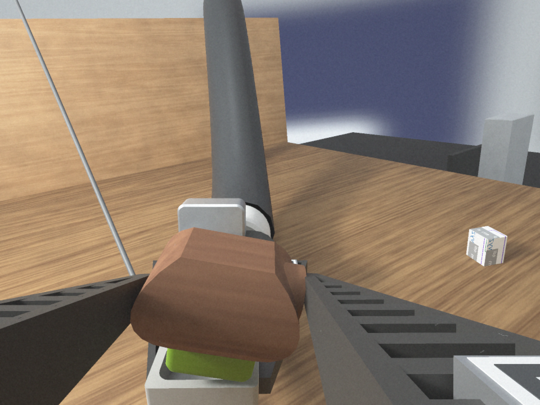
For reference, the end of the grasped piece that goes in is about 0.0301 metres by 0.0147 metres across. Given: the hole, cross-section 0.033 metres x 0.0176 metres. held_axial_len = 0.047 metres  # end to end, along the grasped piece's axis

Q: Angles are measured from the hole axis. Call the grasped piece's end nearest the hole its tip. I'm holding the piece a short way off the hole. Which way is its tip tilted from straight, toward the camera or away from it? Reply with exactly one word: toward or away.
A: away
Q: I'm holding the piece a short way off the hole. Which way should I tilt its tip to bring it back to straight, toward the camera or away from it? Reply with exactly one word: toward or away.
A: toward
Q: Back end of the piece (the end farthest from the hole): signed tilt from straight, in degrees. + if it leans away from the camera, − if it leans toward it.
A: -6°
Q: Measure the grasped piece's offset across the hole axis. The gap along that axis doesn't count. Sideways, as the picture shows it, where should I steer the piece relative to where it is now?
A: Further left
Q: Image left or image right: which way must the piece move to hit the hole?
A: Image left
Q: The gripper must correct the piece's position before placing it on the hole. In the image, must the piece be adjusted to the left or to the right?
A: To the left
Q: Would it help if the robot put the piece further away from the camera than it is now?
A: Yes
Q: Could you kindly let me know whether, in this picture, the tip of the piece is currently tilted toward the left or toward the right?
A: The tip is tilted toward the left.
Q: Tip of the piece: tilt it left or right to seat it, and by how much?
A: Right by 10°
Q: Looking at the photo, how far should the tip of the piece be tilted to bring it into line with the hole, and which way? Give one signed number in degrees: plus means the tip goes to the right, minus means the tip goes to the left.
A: 10°
